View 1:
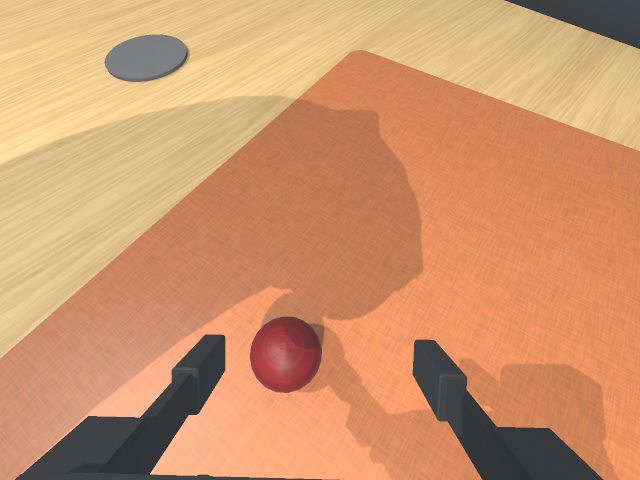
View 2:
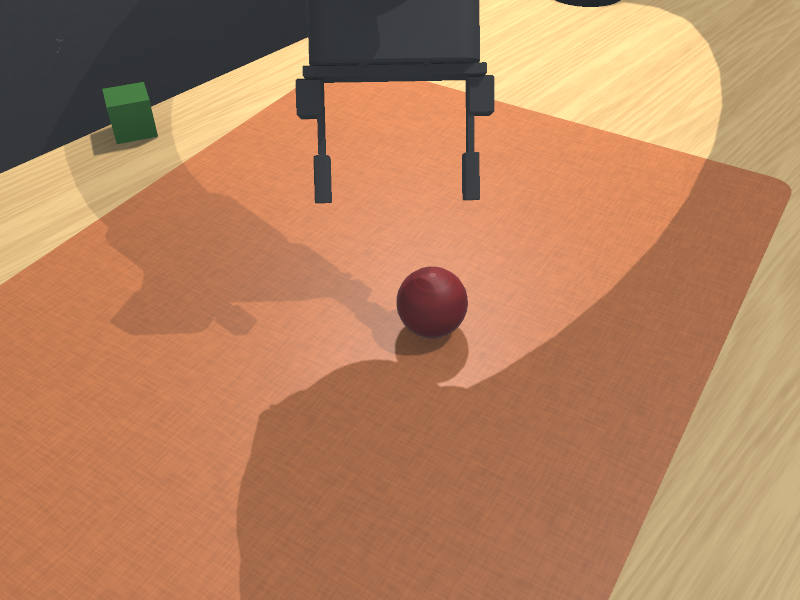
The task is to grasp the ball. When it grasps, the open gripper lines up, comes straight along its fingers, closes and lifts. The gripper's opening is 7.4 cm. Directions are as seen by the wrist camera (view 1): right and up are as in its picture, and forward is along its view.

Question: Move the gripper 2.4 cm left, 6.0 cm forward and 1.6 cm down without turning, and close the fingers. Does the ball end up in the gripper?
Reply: Yes.

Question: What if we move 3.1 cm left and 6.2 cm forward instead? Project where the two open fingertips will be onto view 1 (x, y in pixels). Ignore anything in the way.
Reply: (207, 313) and (330, 316)

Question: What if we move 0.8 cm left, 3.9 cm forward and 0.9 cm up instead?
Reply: (234, 308) and (375, 311)

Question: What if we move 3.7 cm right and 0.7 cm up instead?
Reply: (318, 334) and (506, 339)

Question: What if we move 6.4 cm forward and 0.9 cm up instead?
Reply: (258, 299) and (380, 302)

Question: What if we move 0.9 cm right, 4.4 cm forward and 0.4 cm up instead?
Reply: (268, 315) and (404, 318)

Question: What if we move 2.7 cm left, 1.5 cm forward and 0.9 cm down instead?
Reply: (176, 360) and (342, 365)

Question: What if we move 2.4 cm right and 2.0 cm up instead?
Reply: (286, 301) and (473, 305)
